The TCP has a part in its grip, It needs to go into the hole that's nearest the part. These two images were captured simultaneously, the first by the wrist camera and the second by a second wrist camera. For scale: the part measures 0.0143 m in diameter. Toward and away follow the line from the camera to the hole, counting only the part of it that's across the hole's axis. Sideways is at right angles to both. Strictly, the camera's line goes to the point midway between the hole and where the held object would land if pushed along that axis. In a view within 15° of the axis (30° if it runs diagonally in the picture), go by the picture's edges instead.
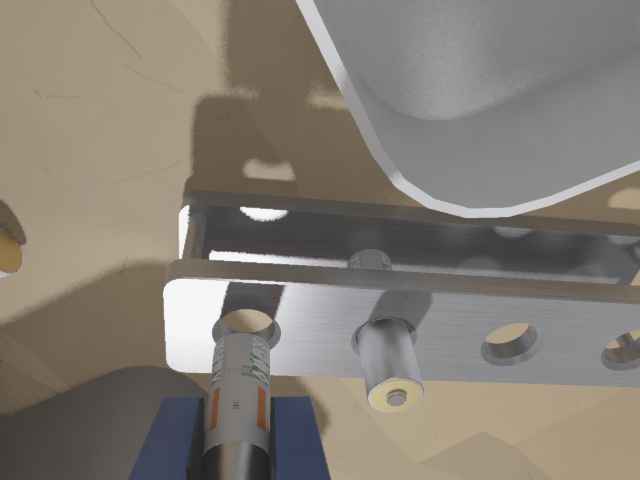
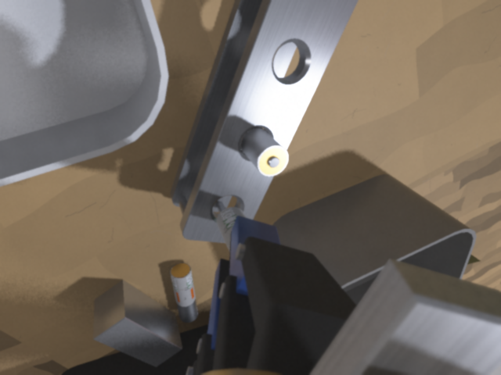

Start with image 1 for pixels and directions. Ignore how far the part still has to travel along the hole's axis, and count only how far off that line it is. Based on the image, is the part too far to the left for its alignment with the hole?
Yes
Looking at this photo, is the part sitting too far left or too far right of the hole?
It's sitting too far left.
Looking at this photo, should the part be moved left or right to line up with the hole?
It should be moved right.
